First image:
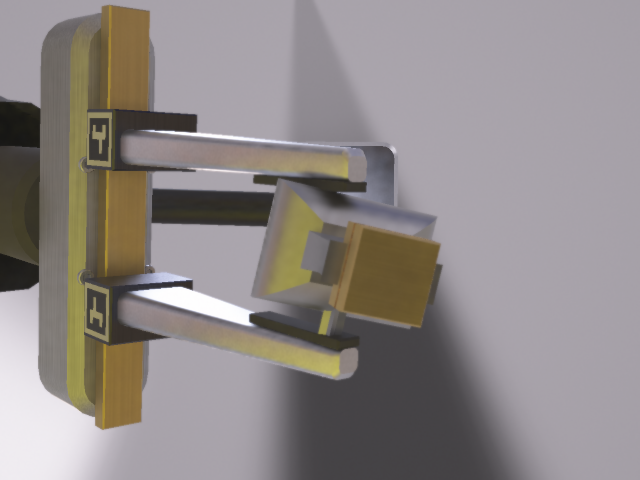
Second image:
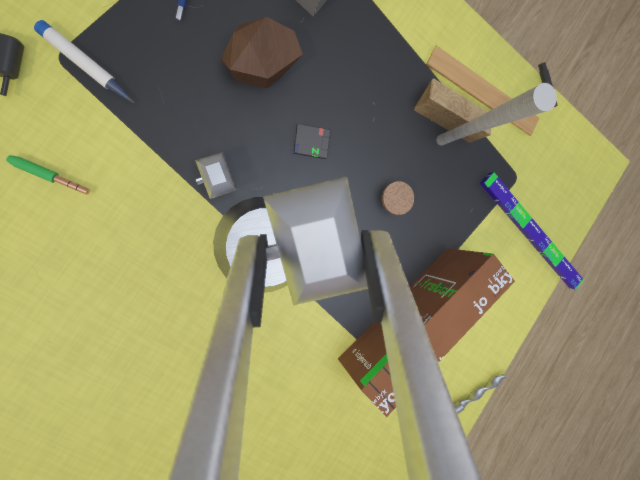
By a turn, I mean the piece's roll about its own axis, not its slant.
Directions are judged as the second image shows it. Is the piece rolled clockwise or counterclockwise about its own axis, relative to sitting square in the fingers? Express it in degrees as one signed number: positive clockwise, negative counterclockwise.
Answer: -11
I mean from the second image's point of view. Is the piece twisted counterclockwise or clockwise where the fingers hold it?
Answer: counterclockwise
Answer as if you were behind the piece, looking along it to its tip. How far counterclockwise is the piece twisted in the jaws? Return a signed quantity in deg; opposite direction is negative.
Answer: 11
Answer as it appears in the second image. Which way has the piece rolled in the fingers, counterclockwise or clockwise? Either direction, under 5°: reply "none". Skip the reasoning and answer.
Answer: counterclockwise
